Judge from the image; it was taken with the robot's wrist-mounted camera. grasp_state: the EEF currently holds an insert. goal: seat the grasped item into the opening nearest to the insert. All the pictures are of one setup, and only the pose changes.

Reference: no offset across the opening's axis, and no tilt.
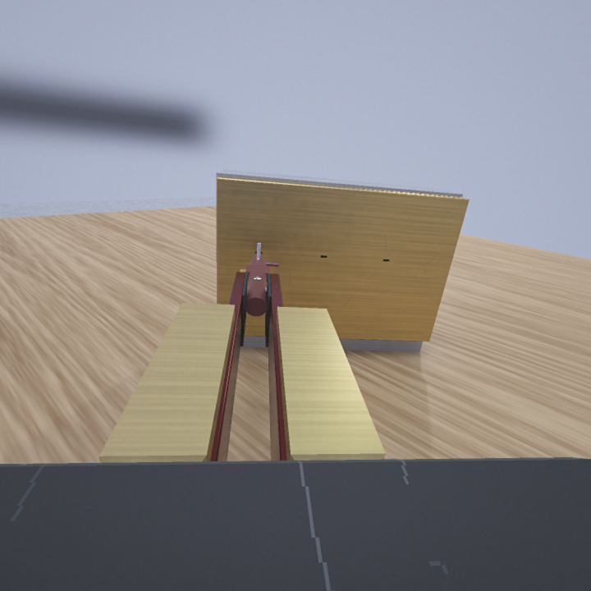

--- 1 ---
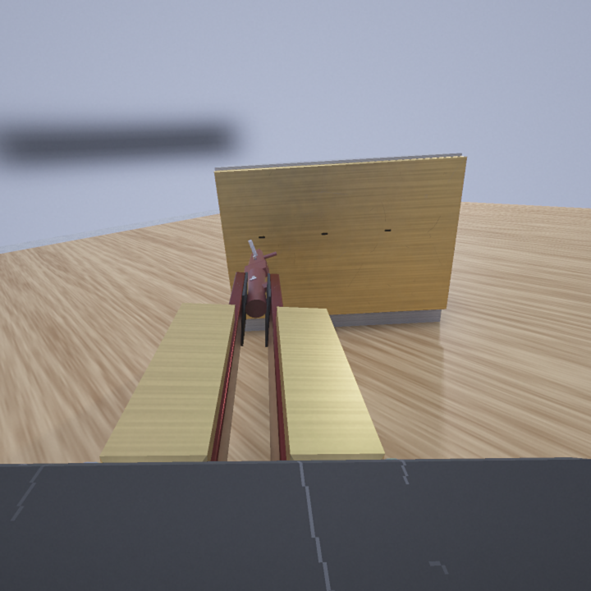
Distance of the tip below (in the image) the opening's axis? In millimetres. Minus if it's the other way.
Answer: 2.7

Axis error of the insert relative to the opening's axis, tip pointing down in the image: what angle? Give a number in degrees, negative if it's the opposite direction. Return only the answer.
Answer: -3
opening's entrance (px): (261, 237)
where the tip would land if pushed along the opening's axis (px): (260, 241)

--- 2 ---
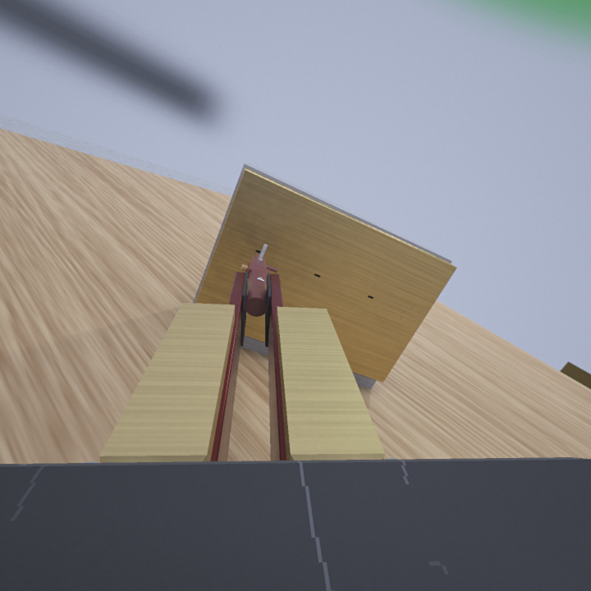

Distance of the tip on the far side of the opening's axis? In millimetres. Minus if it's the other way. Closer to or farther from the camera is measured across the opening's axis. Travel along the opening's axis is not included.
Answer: -0.1

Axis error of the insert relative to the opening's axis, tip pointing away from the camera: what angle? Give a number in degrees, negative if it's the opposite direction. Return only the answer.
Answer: 0
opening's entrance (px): (258, 251)
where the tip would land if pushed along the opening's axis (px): (258, 251)

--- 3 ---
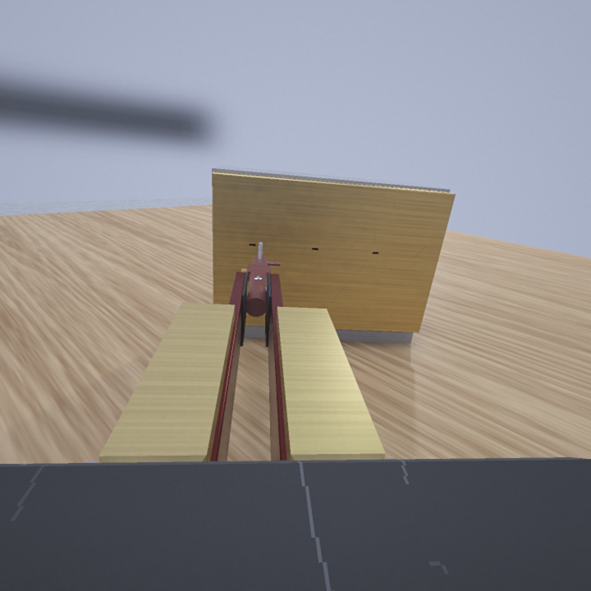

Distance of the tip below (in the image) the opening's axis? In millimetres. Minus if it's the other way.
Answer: 1.6

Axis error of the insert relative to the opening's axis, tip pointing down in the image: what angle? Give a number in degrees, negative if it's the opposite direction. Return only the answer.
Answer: -1
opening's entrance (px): (252, 244)
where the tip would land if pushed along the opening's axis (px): (261, 247)
